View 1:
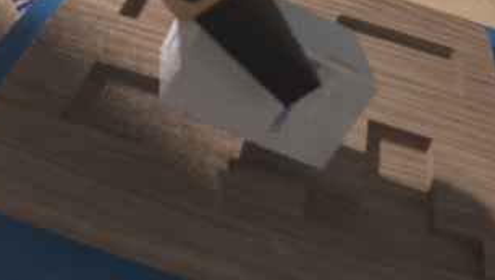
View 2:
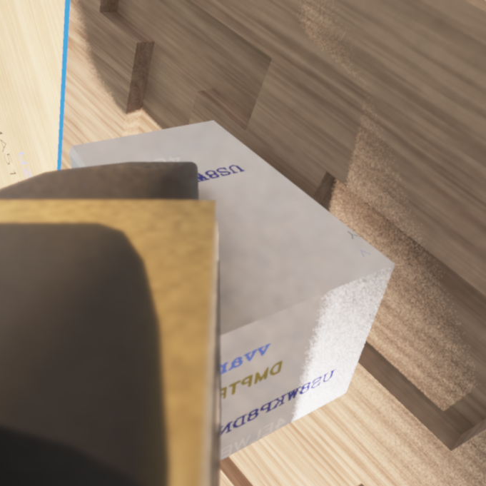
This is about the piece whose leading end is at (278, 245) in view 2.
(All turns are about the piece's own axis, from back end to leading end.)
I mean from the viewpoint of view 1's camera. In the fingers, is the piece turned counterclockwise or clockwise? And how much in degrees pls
Clockwise, 7°
